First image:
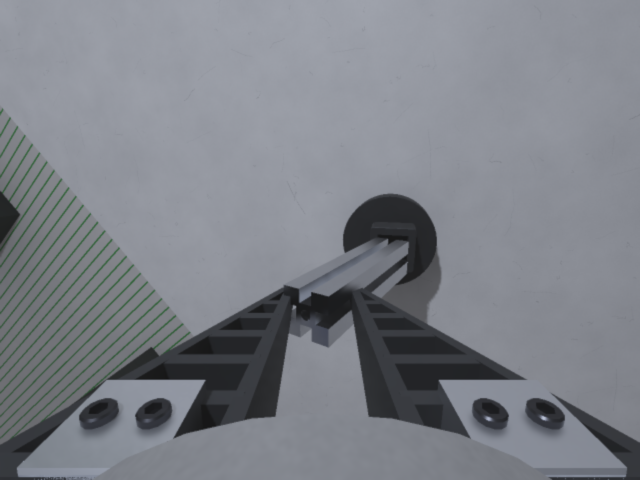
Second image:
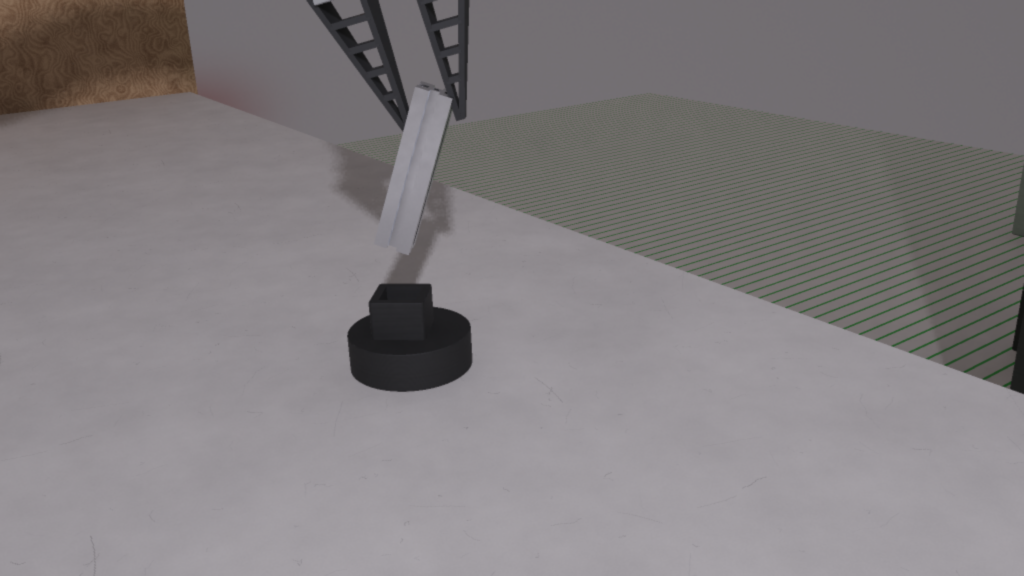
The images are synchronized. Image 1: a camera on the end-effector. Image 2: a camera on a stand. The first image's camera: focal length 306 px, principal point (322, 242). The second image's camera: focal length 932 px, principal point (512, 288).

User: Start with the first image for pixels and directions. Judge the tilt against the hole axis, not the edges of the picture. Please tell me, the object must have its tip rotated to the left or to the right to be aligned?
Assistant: To the left.

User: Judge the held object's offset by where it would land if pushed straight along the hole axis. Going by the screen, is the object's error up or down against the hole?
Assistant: The error is up on the screen.

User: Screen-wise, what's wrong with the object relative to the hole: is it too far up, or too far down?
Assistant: It's too far up on the screen.

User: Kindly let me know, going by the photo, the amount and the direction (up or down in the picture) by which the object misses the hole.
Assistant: Up, 4.9 mm
